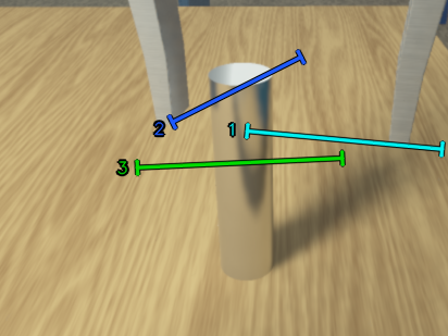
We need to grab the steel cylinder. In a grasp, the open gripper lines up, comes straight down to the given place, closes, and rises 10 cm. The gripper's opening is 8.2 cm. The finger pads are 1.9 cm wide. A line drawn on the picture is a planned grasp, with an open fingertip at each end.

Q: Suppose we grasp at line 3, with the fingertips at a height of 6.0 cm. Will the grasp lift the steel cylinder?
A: Yes
